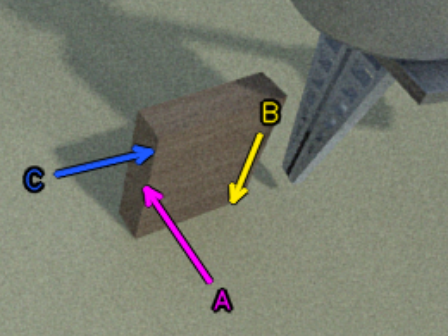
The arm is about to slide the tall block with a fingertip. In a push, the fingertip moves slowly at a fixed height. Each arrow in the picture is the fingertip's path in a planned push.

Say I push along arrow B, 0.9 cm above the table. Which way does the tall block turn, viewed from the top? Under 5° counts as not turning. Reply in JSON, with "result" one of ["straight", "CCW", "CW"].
{"result": "CW"}
